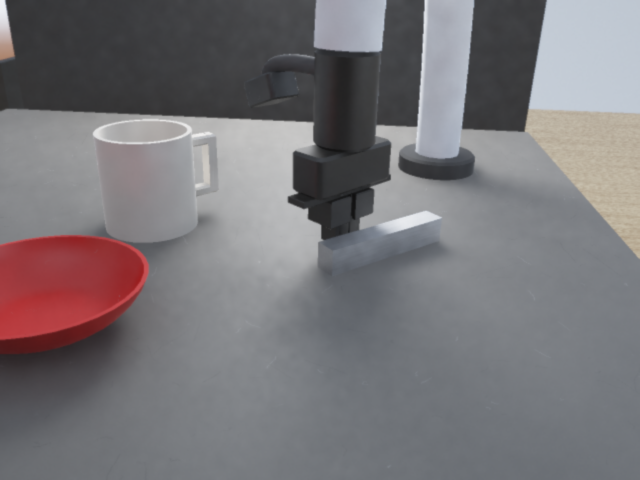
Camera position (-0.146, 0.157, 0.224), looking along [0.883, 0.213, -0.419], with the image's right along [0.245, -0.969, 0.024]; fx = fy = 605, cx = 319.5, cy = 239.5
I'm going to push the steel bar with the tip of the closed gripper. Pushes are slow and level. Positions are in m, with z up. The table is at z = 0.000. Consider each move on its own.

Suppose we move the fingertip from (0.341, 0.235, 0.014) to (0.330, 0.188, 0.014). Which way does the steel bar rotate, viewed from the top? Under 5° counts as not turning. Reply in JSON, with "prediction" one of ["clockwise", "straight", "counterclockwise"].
{"prediction": "clockwise"}

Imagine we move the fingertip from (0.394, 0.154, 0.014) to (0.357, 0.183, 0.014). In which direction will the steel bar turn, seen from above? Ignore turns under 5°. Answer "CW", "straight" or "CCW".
straight
